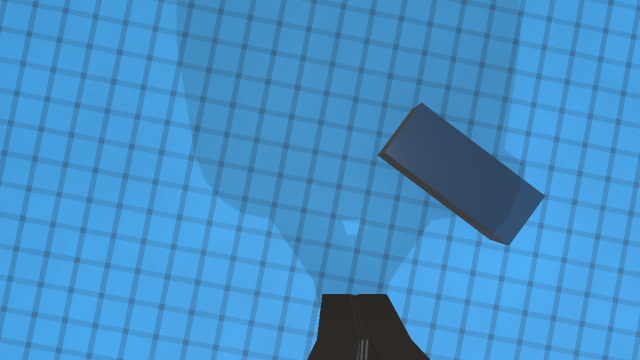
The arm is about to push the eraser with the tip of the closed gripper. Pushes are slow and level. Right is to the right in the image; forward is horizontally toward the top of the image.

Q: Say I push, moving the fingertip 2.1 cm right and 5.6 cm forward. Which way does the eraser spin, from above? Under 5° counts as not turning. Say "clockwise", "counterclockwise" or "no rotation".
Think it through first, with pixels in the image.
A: The push goes from (354, 311) to (414, 149).
In the image, it goes mostly up.
The center of mass is at (457, 174).
The push's line passes left of the center of mass.
Pushing up, left of the center of mass, turns it clockwise.
Answer: clockwise
